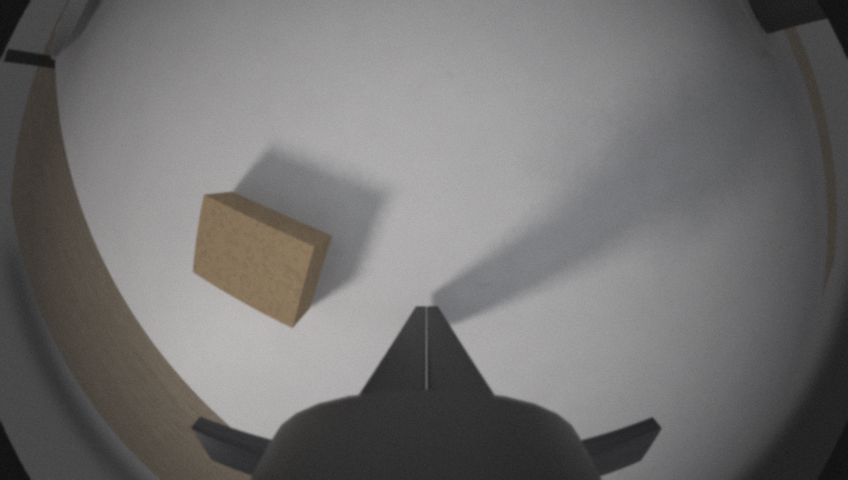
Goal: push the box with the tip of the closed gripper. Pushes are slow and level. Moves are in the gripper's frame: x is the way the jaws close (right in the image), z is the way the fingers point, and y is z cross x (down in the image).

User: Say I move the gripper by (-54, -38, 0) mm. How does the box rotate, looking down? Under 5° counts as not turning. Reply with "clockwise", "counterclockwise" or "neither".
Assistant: counterclockwise
